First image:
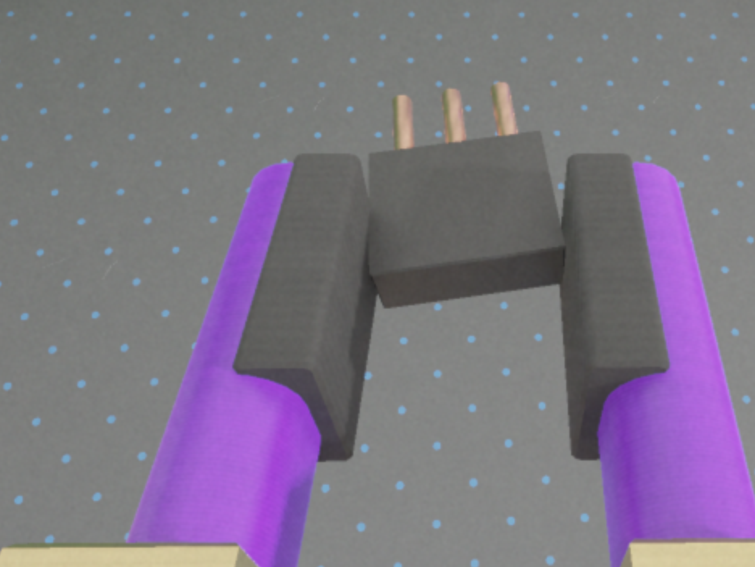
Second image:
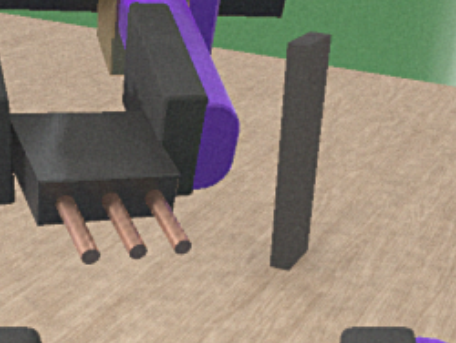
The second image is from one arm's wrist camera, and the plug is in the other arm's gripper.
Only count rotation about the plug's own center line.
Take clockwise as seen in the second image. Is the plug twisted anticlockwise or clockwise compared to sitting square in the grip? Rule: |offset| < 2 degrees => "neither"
clockwise
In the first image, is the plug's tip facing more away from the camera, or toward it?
away
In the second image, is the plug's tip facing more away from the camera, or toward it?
toward
